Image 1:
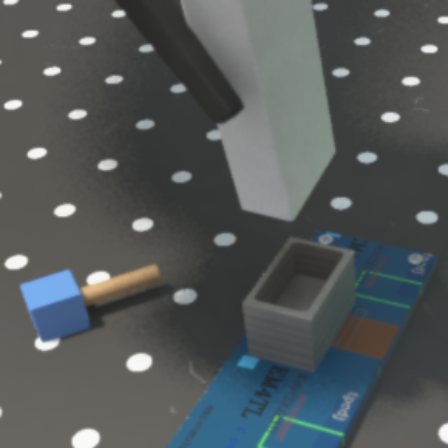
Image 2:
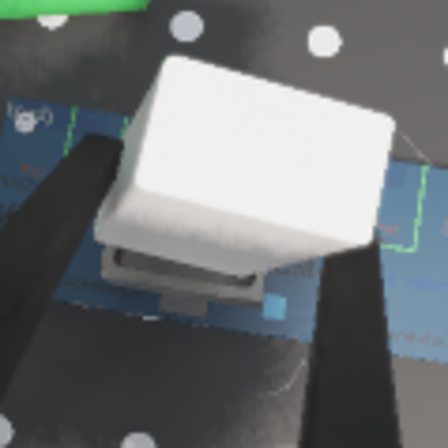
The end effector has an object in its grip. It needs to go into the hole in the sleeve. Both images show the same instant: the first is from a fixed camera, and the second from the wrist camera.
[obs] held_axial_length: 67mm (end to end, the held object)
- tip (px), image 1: (289, 179)
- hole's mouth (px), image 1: (300, 275)
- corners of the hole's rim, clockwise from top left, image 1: (293, 241), (345, 252), (306, 312), (252, 299)
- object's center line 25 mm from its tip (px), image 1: (271, 101)
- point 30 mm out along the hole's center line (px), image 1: (293, 184)
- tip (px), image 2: (179, 215)
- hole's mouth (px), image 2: (189, 236)
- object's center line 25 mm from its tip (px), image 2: (204, 197)
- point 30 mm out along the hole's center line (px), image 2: (180, 211)
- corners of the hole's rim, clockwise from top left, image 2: (126, 184), (266, 207), (253, 290), (111, 266)
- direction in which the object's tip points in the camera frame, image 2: [-0.35, 0.16, 0.92]
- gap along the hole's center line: 31.6 mm
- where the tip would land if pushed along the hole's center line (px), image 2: (189, 241)
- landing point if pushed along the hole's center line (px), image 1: (296, 275)
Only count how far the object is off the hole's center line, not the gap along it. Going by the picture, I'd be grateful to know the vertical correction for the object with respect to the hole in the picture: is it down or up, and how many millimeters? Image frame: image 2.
Up, 0.9 mm
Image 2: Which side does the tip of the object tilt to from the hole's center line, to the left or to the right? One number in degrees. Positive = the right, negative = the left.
-12
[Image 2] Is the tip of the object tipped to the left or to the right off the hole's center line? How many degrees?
12° left
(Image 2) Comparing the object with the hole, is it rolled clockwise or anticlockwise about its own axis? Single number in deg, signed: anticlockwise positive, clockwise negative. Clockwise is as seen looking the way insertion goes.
-3
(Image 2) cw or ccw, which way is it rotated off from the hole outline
cw
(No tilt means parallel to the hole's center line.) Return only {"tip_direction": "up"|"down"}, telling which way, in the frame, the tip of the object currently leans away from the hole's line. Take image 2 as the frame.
{"tip_direction": "up"}
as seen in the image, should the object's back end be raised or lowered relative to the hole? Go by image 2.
it should be raised.
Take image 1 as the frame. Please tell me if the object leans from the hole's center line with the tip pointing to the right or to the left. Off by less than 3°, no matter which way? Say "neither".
right
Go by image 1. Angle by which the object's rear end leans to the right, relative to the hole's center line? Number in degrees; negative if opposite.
-6
